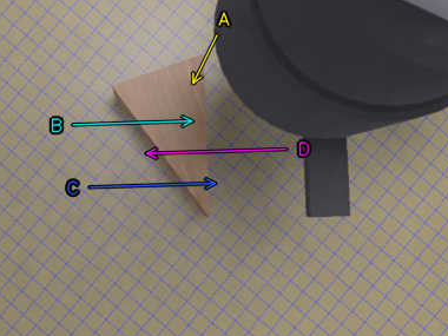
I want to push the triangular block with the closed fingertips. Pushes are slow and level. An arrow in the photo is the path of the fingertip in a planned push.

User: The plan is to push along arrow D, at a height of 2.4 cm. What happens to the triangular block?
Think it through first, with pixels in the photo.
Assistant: The push goes from (286, 149) to (146, 153).
In the photo, it goes mostly left.
The center of mass is at (173, 121).
The push's line passes below the center of mass.
Pushing left, below the center of mass, turns it clockwise.
Answer: It slides, and turns clockwise by about 55° (seen from above).
